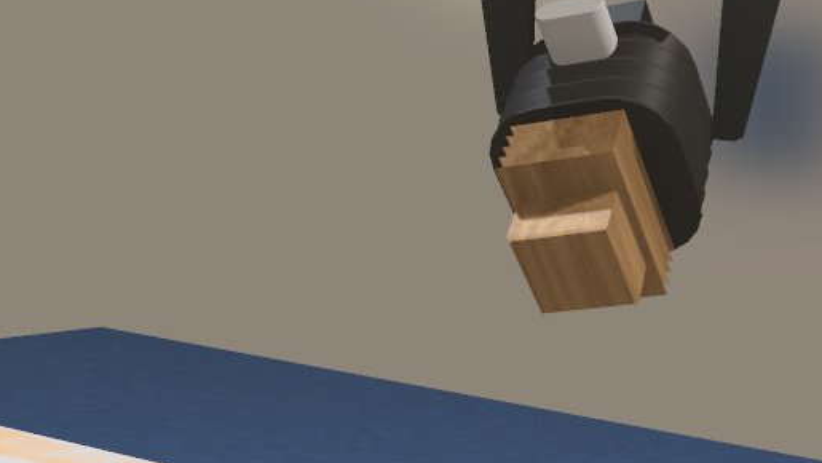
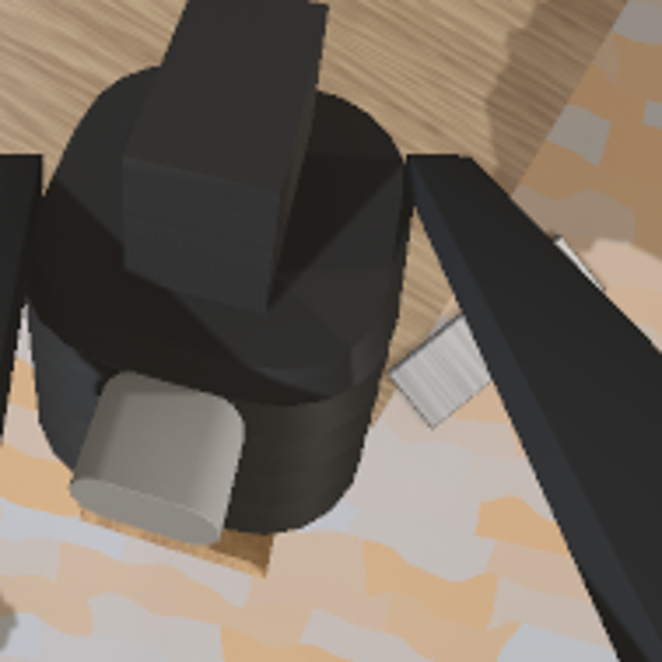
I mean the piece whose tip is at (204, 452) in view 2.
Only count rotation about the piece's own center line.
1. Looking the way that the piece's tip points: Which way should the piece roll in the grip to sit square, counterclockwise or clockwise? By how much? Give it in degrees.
17° counterclockwise

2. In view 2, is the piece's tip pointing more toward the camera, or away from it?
Away

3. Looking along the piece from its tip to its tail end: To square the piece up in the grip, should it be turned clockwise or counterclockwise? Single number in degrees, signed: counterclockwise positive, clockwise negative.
-17
